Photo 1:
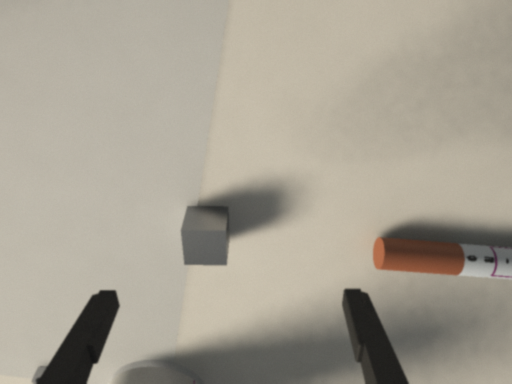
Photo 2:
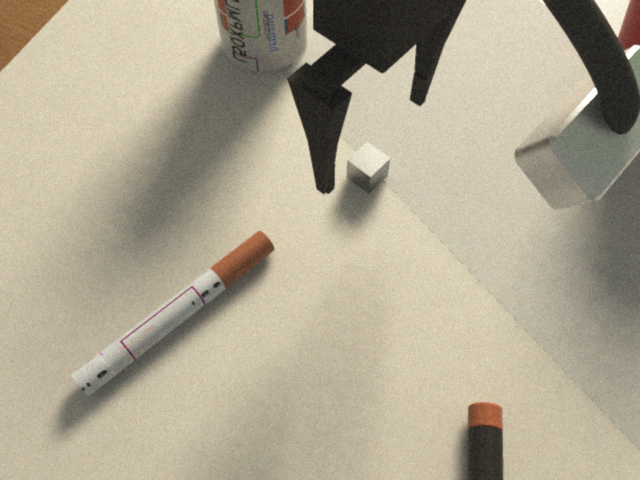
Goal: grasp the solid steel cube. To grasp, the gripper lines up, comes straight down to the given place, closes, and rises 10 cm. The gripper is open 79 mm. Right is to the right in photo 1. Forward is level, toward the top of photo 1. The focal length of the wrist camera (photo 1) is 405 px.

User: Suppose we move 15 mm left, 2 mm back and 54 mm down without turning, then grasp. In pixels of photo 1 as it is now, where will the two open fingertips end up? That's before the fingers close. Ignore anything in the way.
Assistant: (122, 216) and (289, 215)

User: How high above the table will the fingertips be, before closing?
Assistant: 9 mm

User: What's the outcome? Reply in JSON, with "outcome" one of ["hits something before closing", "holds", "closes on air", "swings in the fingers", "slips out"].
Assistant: {"outcome": "holds"}
